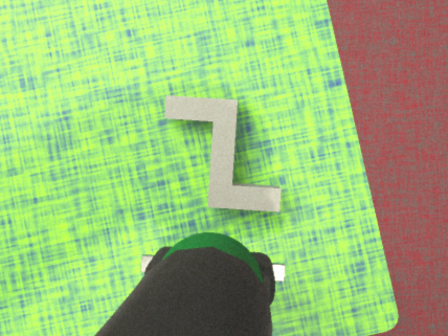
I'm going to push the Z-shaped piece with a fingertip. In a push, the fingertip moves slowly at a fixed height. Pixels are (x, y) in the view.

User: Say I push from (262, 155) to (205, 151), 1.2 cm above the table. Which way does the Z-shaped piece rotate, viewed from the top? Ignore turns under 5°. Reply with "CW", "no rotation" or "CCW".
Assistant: no rotation
